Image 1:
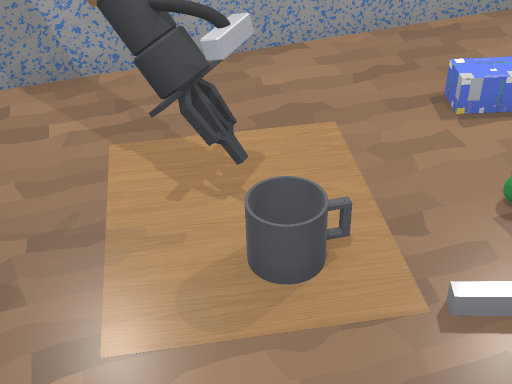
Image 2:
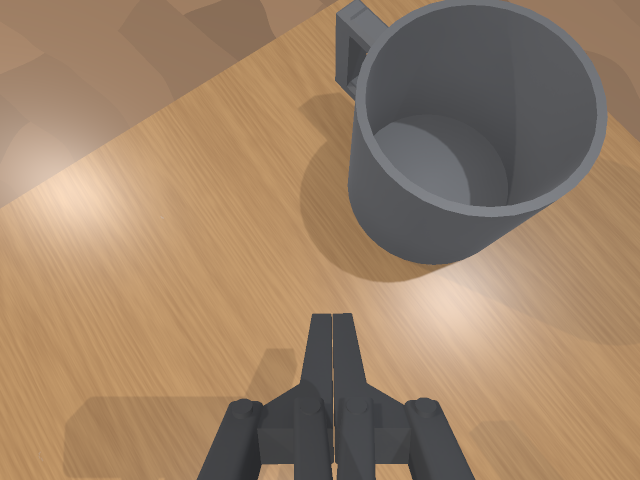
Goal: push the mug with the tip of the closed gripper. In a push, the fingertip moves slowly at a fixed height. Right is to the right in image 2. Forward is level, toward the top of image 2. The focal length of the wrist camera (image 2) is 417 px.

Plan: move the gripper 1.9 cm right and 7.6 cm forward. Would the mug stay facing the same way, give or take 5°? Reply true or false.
false

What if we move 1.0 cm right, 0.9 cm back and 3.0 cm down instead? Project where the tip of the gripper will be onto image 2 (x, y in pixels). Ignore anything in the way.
(358, 354)

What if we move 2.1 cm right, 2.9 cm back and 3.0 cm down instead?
(389, 412)

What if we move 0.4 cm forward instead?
(332, 315)
